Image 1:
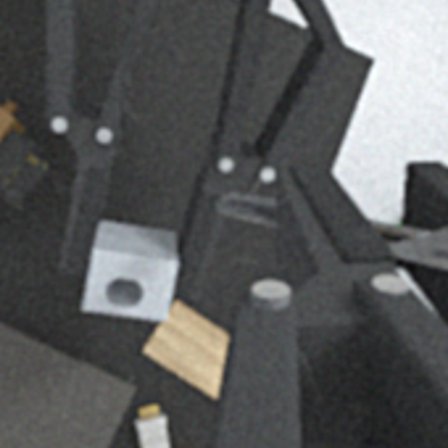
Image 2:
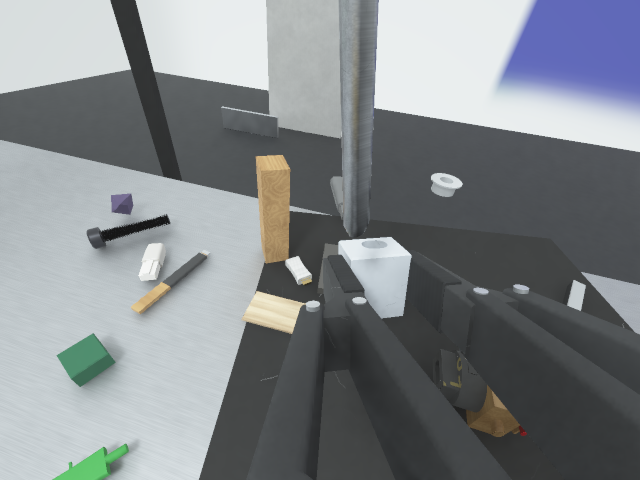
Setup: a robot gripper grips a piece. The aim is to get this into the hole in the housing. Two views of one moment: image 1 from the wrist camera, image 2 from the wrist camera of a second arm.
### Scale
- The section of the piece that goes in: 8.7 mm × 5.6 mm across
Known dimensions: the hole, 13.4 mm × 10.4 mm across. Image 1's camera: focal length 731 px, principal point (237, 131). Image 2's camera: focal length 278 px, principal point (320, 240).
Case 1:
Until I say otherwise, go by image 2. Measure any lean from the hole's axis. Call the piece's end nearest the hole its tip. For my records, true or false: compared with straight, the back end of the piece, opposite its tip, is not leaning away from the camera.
True
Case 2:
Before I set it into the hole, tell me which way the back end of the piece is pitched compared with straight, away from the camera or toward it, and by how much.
Toward the camera by 15°
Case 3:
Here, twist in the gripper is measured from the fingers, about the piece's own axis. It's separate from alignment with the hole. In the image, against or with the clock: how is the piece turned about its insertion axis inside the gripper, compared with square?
against the clock
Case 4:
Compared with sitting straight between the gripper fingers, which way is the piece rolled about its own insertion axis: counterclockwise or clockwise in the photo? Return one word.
counterclockwise
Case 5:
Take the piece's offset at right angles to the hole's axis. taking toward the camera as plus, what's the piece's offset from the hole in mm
+50 mm
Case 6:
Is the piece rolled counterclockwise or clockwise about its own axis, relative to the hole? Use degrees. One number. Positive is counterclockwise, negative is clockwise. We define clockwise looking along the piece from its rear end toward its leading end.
+22
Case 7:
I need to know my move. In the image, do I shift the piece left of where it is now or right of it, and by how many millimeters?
Right of it, 7 mm
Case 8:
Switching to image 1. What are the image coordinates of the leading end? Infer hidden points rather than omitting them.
(225, 203)
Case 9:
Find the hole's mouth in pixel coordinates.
(124, 292)
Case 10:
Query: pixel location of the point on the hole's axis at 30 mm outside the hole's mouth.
(122, 329)
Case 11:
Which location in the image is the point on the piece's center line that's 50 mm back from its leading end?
(278, 213)
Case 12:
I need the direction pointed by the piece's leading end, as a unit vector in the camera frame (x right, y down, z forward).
[-0.28, 0.04, 0.96]
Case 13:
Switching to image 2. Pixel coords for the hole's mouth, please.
(374, 244)
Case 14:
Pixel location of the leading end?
(356, 233)
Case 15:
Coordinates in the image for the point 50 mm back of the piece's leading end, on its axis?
(358, 43)
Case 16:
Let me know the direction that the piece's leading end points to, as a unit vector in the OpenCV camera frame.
[0.07, 0.80, 0.60]
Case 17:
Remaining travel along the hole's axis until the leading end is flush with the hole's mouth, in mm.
24 mm
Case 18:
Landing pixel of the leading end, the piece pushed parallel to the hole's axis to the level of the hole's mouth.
(352, 297)
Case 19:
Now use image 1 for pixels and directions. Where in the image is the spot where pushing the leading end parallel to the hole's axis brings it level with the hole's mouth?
(218, 185)
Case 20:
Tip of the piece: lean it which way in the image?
Right
